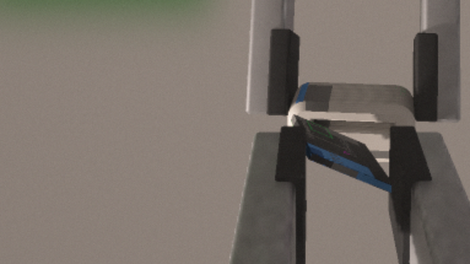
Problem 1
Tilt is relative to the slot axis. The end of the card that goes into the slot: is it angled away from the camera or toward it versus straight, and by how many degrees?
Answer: Away from the camera, 8.1°

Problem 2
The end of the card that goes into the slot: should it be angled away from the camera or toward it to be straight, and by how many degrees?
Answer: Toward the camera, 8.1°

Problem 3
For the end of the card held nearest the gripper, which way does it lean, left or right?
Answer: right

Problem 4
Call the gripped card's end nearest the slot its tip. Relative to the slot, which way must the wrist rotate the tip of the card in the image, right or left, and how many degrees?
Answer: Right, 15.1 degrees

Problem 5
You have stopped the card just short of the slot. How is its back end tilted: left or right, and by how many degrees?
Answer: Right, 15.1°

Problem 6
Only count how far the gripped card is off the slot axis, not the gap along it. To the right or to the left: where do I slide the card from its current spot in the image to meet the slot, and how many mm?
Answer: To the right, 7 mm

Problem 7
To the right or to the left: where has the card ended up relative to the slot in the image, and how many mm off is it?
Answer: To the left, 7 mm

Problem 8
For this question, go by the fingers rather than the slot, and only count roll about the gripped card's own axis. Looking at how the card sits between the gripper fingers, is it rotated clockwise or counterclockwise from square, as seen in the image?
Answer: Clockwise

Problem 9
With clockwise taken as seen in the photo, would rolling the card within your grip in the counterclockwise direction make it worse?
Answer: No

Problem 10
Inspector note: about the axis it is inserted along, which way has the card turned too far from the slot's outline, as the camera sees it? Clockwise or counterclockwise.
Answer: clockwise

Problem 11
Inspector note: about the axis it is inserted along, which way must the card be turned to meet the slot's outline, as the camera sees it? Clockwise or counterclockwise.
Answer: counterclockwise
